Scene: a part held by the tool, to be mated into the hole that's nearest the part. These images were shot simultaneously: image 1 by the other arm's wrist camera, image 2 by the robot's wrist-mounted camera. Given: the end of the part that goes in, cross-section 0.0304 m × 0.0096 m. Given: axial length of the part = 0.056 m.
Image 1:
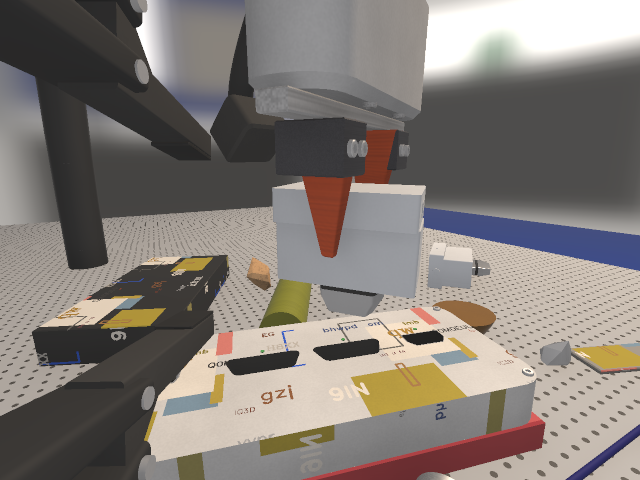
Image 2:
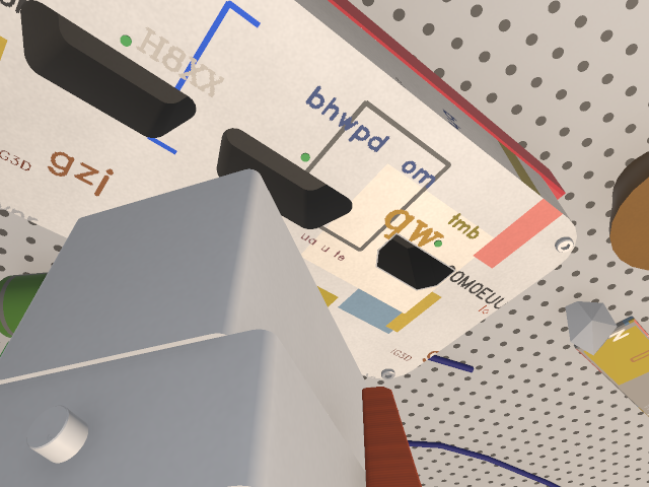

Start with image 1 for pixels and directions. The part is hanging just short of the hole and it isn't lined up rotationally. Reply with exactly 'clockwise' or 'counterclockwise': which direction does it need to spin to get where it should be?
counterclockwise
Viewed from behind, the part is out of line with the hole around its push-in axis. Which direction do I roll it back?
Counterclockwise
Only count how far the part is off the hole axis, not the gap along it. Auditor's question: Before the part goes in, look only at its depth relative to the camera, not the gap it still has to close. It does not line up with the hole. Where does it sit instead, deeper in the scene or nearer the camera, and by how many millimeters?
Nearer the camera, 4 mm
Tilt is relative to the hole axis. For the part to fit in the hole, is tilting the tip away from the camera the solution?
No
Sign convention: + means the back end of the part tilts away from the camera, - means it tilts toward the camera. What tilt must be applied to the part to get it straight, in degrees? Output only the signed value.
+3
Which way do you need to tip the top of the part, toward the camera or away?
away
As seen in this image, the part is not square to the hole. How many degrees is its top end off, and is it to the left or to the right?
2 degrees, to the right
